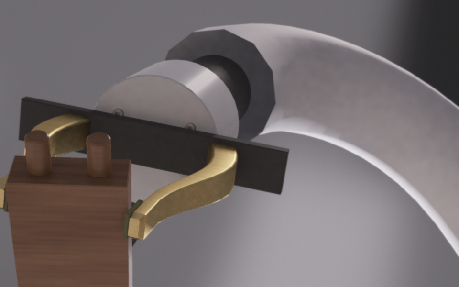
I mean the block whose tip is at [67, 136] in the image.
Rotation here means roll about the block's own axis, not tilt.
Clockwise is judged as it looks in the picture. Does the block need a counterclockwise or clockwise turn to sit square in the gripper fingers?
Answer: clockwise
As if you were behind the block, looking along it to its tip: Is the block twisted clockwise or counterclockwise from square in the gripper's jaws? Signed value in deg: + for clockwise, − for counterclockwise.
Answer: 16
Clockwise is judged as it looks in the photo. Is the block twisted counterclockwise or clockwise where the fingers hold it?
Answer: counterclockwise
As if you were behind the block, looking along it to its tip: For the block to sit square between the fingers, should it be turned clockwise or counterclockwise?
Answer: counterclockwise
